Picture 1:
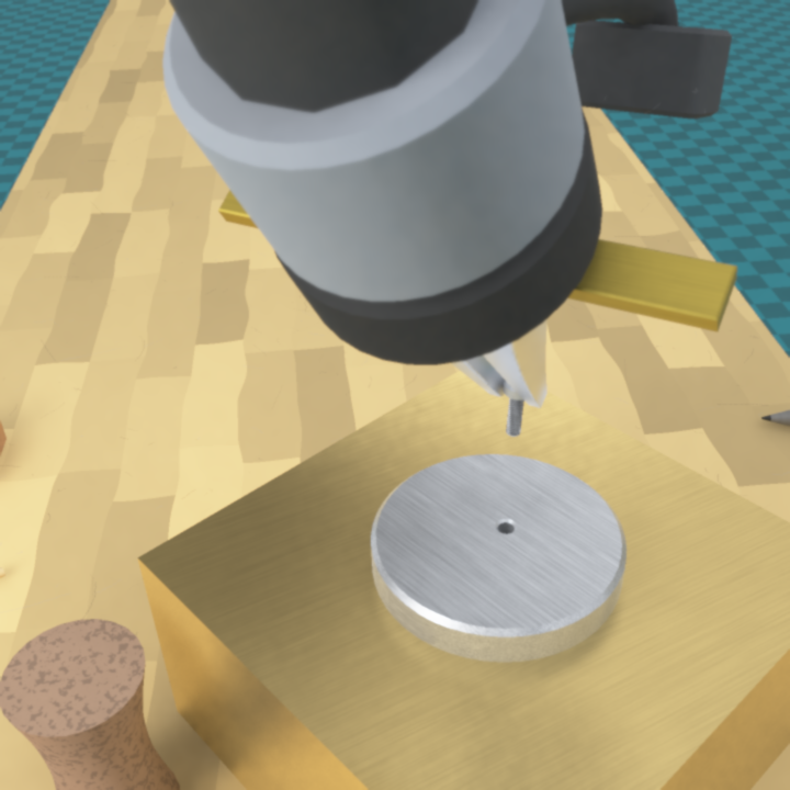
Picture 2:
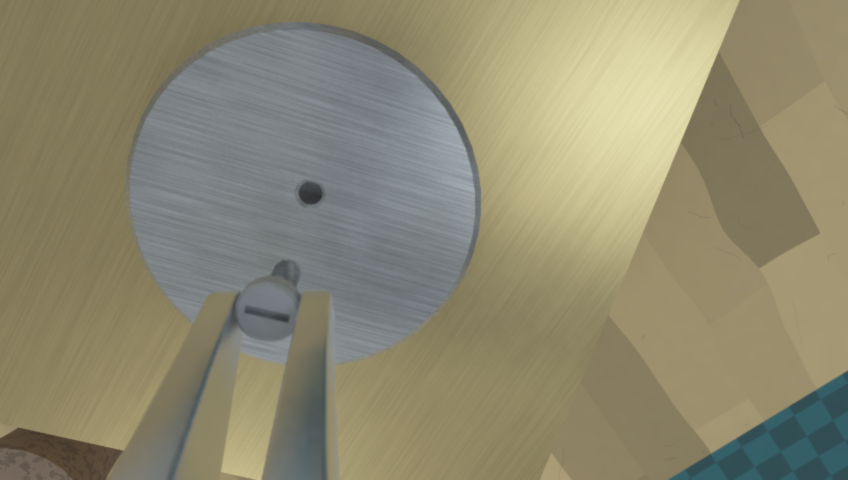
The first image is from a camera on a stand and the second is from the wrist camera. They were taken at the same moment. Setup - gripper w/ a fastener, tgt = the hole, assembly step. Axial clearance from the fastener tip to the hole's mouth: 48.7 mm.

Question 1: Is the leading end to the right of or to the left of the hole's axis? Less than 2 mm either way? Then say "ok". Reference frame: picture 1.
ok
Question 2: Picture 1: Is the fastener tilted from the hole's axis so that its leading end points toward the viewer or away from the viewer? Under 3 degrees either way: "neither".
neither
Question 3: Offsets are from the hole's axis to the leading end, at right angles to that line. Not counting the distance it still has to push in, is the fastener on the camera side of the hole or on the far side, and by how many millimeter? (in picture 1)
On the camera side, 5.4 mm.
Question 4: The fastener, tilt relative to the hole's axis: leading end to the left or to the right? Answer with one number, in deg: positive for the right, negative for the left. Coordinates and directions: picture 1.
-2
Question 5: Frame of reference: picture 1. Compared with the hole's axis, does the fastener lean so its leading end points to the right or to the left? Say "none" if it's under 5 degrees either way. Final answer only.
none
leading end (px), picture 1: x=513, y=432
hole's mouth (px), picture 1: x=506, y=526
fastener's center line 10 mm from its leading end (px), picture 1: x=515, y=408
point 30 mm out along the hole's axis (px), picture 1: x=509, y=464
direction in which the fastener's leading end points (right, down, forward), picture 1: [-0.02, 0.81, 0.59]
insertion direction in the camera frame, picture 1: [0.02, 0.80, 0.59]
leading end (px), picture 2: x=287, y=272
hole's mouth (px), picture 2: x=309, y=193
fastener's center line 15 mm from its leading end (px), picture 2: x=273, y=301
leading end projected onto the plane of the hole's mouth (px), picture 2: x=320, y=211
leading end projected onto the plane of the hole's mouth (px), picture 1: x=506, y=537
